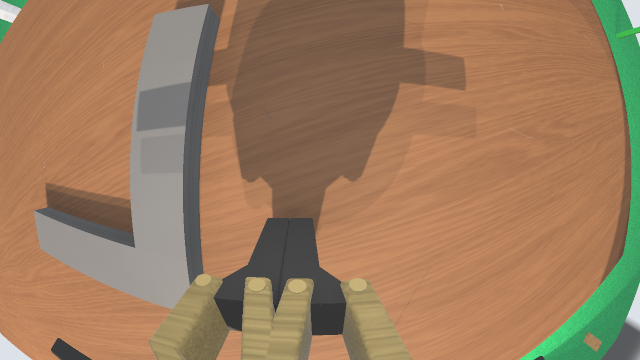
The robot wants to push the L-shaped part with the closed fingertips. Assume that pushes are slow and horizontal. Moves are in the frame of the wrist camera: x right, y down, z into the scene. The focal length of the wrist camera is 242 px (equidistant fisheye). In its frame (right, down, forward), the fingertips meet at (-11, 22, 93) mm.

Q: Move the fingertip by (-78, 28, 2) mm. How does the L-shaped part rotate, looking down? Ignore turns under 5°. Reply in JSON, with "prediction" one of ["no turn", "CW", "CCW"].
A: {"prediction": "CW"}
